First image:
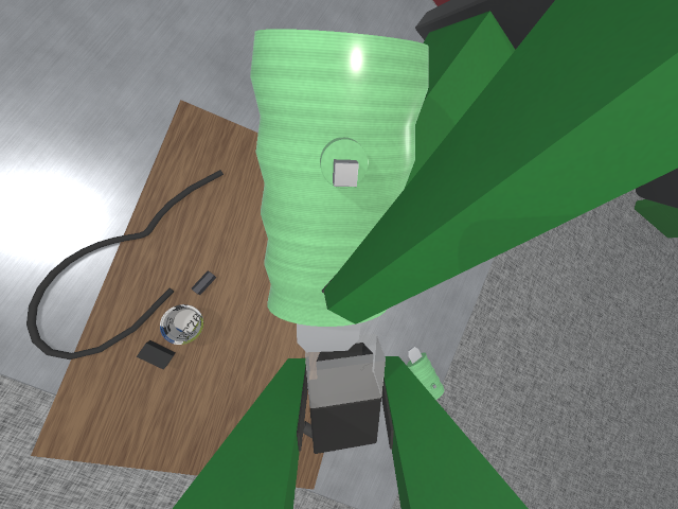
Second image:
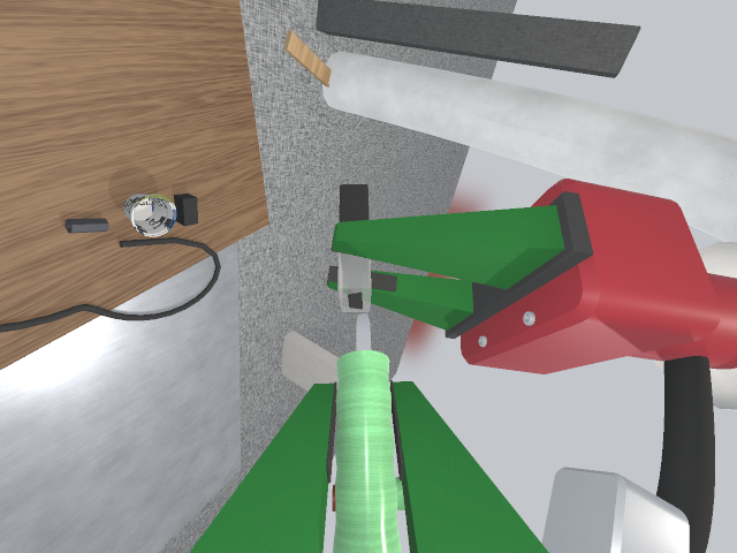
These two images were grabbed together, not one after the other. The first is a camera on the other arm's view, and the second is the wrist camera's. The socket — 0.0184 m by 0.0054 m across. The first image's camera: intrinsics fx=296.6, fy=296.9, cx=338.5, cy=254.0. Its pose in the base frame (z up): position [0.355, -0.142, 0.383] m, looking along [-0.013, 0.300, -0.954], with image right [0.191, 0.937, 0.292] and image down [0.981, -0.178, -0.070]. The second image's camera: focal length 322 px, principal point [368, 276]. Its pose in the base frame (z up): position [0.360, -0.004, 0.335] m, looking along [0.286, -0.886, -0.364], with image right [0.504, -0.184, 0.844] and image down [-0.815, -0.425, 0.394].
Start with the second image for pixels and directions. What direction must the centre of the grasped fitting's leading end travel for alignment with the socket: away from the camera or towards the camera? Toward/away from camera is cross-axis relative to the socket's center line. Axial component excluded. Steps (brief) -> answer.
The second image: tip at [361, 319], socket at [355, 301]
The first image: tip at [326, 347], socket at [343, 351]
Let g be the gap along the axis, d the offset away from the second image's camera, and s the offset to the right in the second image
s ≈ 2.4 mm
In the second image it looks 7.0 mm out along the axis: 0.93 g + 0.37 d = 7.0
In the first image it looks -5.2 mm across the axis (right is positive): -0.99 d + 0.17 s = -5.2
Solving: g = 5.3 mm, d = 5.7 mm
Answer: towards
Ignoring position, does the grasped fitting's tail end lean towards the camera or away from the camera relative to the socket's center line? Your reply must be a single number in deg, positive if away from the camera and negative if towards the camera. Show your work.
If it were straight, the grasped fitting would be seen about 72° from end-on
It's seen about 68° from end-on
Its tail end leans 72 - 68 = 4° towards the camera, so its tip points away from the camera
Answer: -4
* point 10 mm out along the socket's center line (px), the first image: [343, 328]
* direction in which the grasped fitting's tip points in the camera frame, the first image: [-0.06, 0.87, 0.49]
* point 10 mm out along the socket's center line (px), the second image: [355, 326]
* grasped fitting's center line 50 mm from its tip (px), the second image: [365, 466]
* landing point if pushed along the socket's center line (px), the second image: [361, 306]
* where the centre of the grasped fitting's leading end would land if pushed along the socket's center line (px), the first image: [327, 359]
